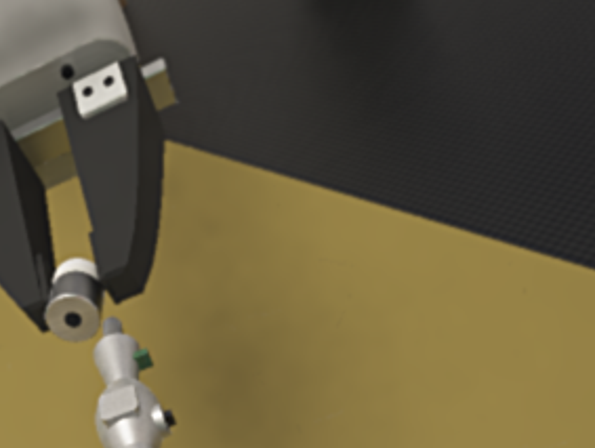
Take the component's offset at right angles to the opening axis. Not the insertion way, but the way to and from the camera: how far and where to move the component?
20 mm farther from the camera

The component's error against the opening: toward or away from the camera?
Toward

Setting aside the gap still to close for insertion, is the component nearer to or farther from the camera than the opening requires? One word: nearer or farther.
nearer

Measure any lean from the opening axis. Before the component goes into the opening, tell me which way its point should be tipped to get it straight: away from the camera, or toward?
Toward

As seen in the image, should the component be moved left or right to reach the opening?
Left

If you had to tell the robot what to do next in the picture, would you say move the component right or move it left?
I'd say move it left.

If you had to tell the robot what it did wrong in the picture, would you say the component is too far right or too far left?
I'd say it's too far right.

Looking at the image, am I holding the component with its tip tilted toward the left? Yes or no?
Yes

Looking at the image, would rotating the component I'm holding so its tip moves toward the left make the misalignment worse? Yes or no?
Yes

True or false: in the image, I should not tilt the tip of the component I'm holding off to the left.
True
